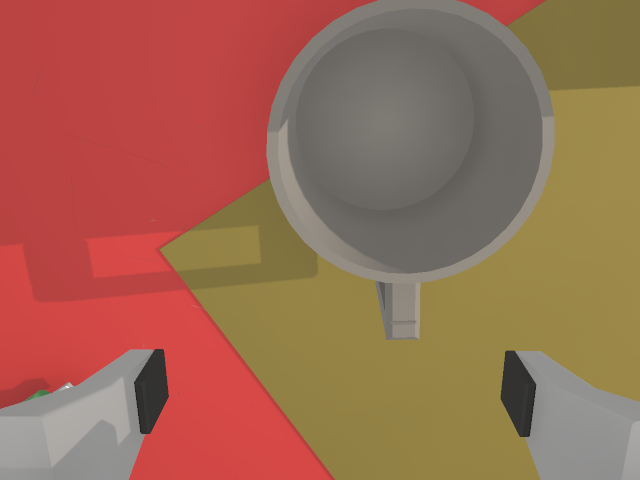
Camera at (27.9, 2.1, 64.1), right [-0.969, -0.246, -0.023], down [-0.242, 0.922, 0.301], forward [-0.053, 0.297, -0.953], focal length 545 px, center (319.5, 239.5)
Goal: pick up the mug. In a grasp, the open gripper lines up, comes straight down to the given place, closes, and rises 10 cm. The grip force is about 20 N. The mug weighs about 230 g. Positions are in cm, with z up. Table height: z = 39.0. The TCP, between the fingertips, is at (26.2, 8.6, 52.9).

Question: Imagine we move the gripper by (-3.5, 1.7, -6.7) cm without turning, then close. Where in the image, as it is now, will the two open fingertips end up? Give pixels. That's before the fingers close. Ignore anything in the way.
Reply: (306, 335) and (522, 336)

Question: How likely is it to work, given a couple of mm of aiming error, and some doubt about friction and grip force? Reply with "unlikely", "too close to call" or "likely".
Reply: too close to call
